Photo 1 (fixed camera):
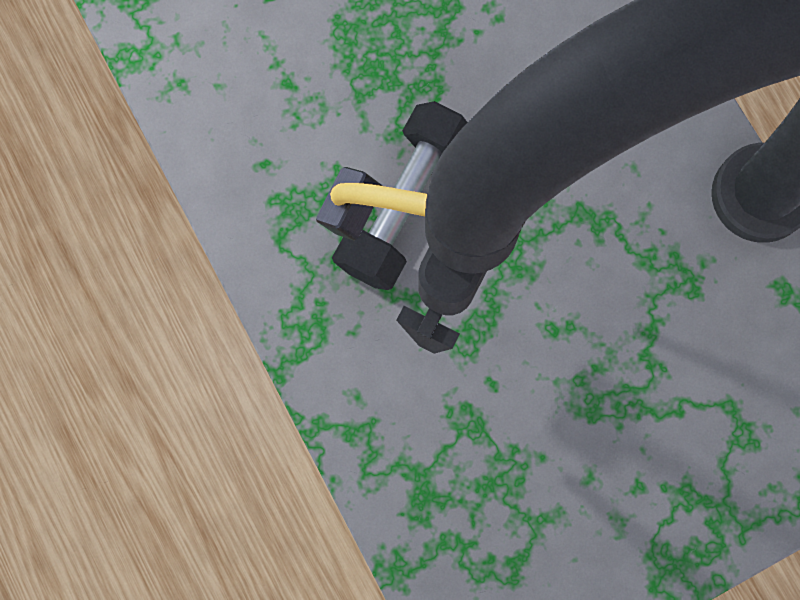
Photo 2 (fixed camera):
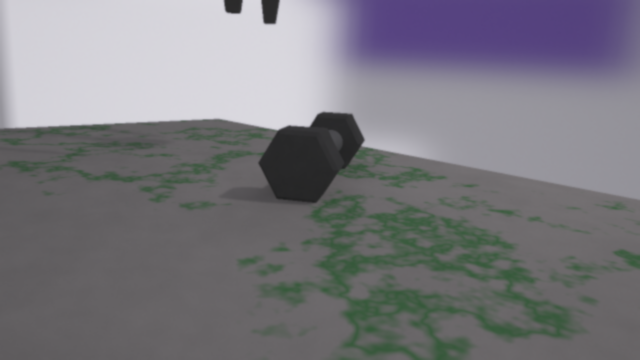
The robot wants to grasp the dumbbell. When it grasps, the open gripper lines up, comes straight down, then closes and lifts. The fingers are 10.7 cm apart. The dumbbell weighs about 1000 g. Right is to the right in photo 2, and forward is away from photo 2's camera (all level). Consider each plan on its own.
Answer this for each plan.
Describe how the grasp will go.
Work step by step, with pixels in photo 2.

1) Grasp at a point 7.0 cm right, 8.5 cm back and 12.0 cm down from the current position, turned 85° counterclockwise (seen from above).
Open fingertips: (261, 149) and (376, 160)
Their height above the table: 2.1 cm
Way in: clear.
The fingers overlap it by 1.7 cm from their tips.
Width at the pads: 2.4 cm
Once gripped, the pads press on it head-on.
Weight: about 1000 g
Center of mass: (320, 149), 0.0 cm horizontally from the middle of where it's gripped
The pads can hold that.
Answer: It's held firmly, and lifts cleanly.

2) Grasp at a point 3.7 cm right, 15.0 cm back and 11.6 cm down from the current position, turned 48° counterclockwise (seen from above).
Open fingertips: (240, 151) and (314, 177)
Their height above the table: 2.5 cm
Way in: clear.
The fingers overlap it by 2.8 cm from their tips.
They meet a corner or a slope.
That's too steep for friction to hold.
Answer: It slips out as the fingers close.

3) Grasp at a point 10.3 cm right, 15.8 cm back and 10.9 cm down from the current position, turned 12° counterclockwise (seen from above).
Open fingertips: (355, 148) and (369, 175)
Their height above the table: 3.3 cm
Way in: clear.
Between the pads: nothing. They close 0.8 cm to the side of it.
Answer: The fingers miss it, and close on air.

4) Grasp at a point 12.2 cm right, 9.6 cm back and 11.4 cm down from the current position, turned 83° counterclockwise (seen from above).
Open fingertips: (318, 148) and (439, 160)
Their height above the table: 2.7 cm
Way in: a finger hits the dumbbell at (320, 135).
Answer: A finger hits the dumbbell on the way in.

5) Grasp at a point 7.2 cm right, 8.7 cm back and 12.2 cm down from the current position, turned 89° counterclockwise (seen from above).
Open fingertips: (261, 153) and (378, 163)
Their height above the table: 1.9 cm
Way in: clear.
The fingers overlap it by 1.9 cm from their tips.
Width at the pads: 2.3 cm
Once gripped, the pads press on it head-on.
Weight: about 1000 g
Center of mass: (320, 149), 0.2 cm horizontally from the middle of where it's gripped
The pads can hold that.
Answer: It's held firmly, and lifts cleanly.

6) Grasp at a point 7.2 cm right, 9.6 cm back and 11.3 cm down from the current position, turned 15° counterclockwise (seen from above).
Open fingertips: (315, 140) and (325, 162)
Their height above the table: 2.8 cm
Way in: a finger hits the dumbbell at (323, 130).
Answer: A finger hits the dumbbell on the way in.

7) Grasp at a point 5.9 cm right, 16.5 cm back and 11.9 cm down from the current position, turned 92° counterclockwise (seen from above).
Open fingertips: (231, 166) and (374, 178)
Their height above the table: 2.2 cm
Way in: clear.
The fingers overlap it by 3.1 cm from their tips.
Width at the pads: 6.1 cm
Once gripped, the pads press on it head-on.
Weight: about 1000 g
Center of mass: (320, 149), 8.2 cm horizontally from the middle of where it's gripped
That's more twist than the pads can resist.
Answer: It swings in the fingers, since they grip too far from its center of mass.
